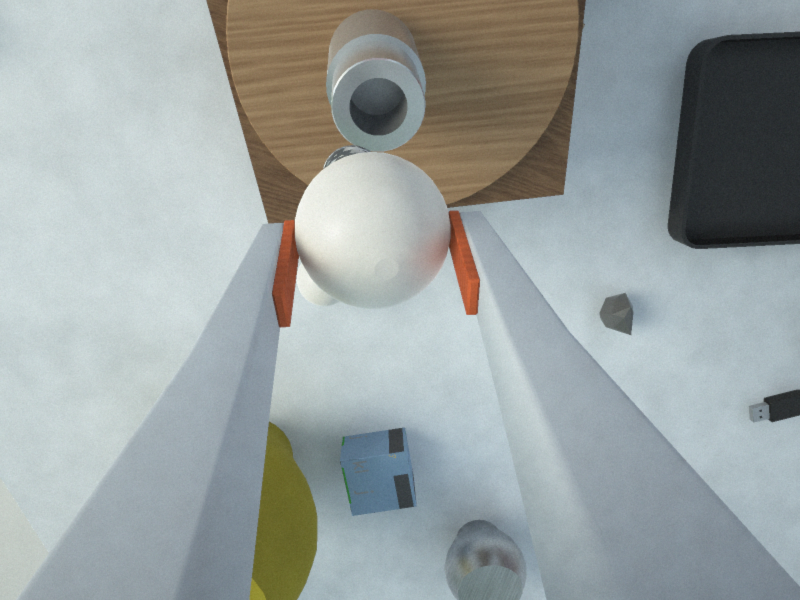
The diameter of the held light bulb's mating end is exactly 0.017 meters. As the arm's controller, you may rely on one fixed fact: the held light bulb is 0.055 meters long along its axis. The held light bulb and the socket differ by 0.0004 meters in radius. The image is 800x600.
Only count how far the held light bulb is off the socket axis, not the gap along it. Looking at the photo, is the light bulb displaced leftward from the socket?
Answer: Yes
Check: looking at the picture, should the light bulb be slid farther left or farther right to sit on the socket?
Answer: Farther right
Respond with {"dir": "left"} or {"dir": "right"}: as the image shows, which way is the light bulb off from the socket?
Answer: {"dir": "left"}
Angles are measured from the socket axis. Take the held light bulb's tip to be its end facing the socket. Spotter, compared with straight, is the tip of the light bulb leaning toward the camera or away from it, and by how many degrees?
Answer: Away from the camera, 6°
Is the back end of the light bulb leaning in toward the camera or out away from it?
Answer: toward
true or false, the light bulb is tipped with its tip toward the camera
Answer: false
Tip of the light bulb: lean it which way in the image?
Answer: Right
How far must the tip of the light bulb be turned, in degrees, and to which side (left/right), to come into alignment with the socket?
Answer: 7 degrees, right
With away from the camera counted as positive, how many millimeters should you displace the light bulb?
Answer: -8.4 mm
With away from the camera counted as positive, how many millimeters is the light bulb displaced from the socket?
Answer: 8.4 mm
